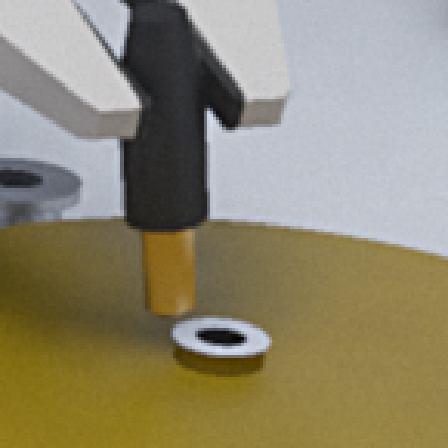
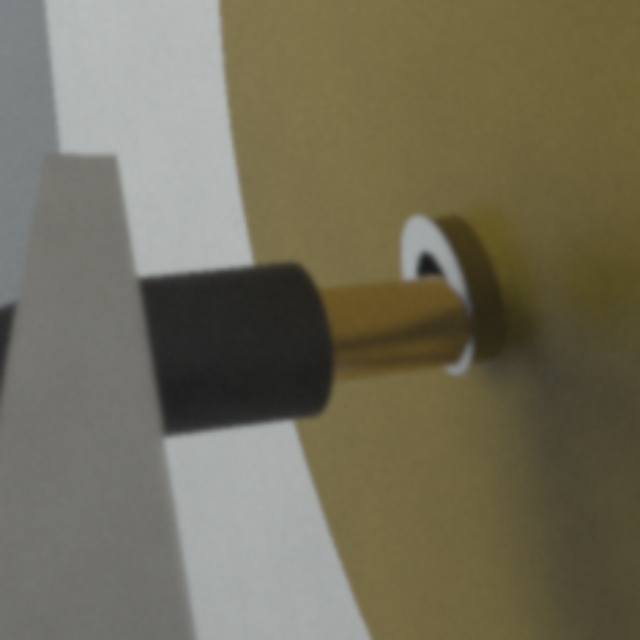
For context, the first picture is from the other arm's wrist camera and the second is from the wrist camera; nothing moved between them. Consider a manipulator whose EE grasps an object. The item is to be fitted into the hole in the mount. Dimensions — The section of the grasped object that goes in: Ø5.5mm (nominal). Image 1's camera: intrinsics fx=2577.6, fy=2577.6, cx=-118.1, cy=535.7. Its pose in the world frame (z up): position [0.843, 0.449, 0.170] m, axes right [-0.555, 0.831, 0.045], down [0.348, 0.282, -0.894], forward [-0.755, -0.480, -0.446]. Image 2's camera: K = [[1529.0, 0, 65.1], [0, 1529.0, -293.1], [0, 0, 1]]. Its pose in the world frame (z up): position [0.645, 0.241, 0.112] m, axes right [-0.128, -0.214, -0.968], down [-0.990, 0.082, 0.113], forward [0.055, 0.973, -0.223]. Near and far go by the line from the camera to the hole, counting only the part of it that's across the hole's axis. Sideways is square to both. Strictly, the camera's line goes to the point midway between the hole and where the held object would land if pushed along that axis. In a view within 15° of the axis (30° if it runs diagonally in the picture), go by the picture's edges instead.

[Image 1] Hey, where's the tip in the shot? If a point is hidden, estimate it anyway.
[170, 310]
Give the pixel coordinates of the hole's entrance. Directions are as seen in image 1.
[221, 337]
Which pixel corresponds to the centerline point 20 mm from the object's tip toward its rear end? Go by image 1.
[163, 135]
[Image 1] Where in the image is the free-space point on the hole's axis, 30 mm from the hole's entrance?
[251, 63]
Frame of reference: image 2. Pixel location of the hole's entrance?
[435, 293]
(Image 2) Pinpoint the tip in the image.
[455, 319]
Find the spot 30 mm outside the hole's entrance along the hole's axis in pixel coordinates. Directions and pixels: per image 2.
[10, 385]
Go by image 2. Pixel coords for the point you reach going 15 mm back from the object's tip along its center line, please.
[242, 344]
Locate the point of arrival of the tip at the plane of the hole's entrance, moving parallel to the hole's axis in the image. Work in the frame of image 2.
[477, 314]
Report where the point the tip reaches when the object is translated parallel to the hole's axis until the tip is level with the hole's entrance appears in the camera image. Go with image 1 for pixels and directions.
[168, 324]
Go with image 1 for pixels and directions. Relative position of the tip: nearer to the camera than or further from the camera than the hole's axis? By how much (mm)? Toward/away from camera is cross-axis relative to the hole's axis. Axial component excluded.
2.2 mm further
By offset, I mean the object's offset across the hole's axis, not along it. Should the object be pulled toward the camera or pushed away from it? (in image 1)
pulled
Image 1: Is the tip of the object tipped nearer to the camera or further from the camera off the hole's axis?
further
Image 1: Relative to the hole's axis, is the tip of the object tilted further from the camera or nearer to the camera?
further
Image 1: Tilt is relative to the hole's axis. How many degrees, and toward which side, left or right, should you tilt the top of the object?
7 degrees, right
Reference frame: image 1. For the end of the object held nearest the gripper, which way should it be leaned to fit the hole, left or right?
right
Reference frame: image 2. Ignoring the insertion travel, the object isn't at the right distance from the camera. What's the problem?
It's too close to the camera.
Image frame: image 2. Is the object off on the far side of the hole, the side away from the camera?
No
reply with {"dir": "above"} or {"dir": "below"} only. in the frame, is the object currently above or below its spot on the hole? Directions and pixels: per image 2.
{"dir": "below"}
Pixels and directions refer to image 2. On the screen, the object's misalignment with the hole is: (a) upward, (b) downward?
(b) downward
